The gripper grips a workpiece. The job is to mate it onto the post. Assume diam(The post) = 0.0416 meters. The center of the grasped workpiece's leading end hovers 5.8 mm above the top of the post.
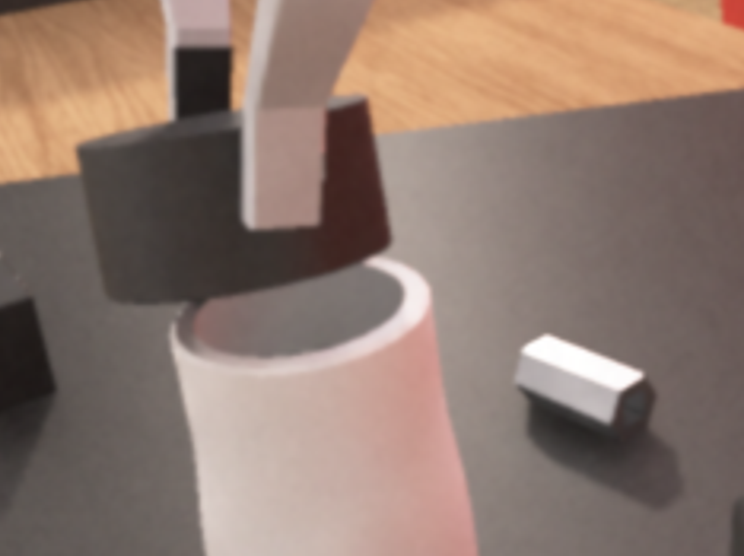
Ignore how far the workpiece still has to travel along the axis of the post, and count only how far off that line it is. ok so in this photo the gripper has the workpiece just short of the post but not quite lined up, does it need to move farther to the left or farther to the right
farther to the right

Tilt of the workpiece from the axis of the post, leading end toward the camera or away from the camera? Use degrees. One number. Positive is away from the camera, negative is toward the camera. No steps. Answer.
-13.2

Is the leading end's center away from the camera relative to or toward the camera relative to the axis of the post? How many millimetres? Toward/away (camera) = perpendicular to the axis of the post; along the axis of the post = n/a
away, 6.5 mm

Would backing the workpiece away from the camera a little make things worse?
Yes

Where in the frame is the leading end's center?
(251, 265)

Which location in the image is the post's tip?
(300, 306)

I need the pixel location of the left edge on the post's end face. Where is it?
(175, 330)

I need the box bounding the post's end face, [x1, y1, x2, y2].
[175, 254, 423, 367]

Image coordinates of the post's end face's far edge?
(290, 259)

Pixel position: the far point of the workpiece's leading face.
(249, 244)

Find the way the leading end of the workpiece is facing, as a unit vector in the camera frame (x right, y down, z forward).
[0.16, 0.97, 0.16]

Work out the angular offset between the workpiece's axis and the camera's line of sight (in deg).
80.3 degrees

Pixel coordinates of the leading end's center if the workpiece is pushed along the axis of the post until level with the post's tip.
(257, 297)
